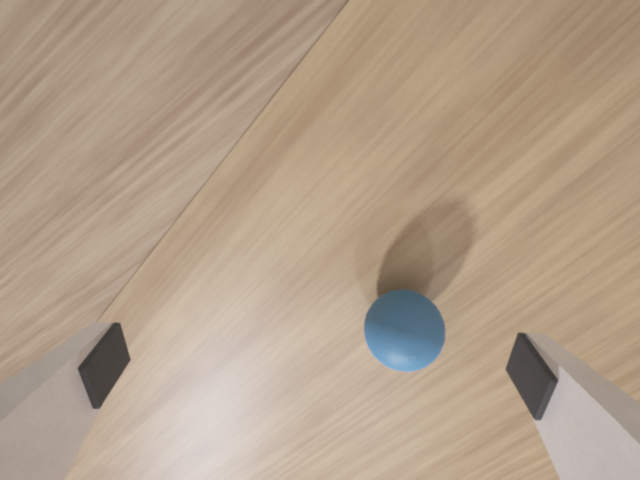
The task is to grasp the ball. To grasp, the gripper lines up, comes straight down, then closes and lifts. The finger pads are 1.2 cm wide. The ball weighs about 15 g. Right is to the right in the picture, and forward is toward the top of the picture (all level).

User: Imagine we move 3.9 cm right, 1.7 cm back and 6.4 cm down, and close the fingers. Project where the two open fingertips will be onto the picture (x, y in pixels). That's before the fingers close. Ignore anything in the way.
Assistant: (302, 266) and (525, 272)

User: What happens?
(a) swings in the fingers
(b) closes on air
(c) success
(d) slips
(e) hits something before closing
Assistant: b
